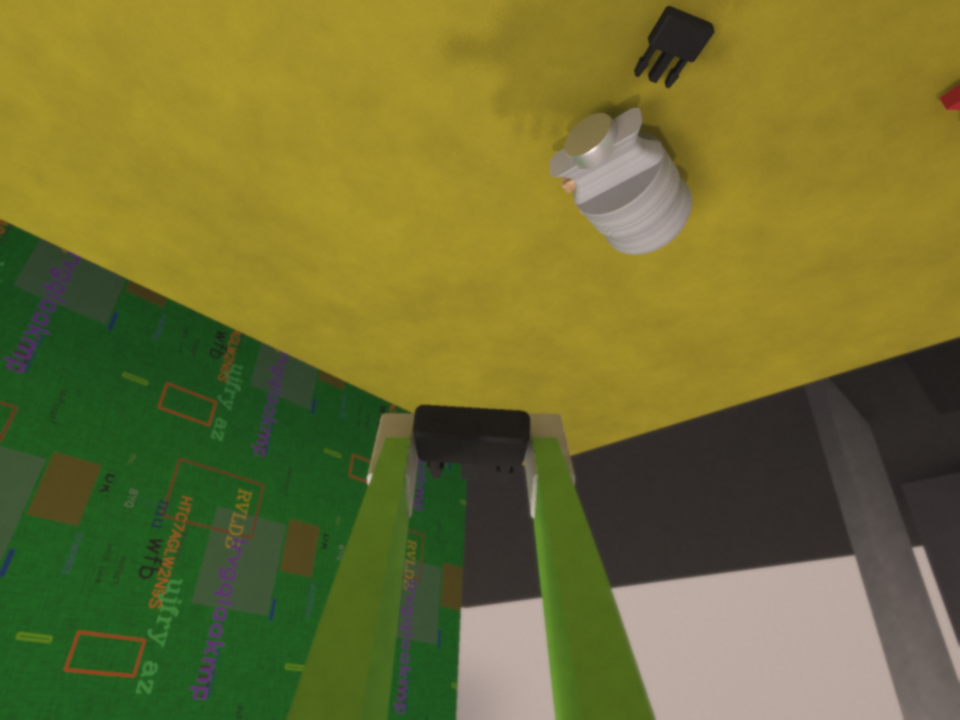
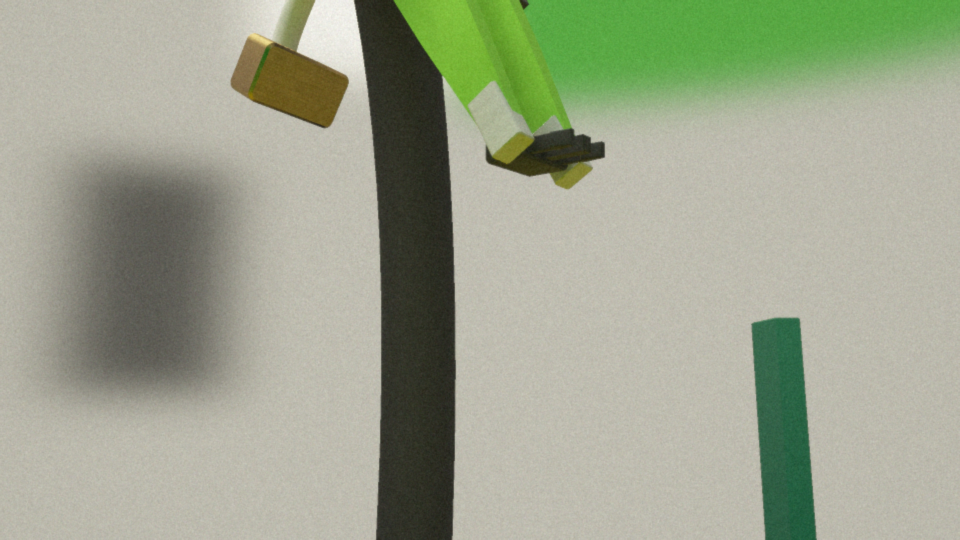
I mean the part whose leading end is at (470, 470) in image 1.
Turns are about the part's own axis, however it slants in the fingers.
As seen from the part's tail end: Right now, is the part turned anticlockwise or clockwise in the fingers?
clockwise
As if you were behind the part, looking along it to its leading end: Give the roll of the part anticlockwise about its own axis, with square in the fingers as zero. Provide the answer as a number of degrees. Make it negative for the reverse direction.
-3.5
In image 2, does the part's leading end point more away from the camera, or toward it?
toward
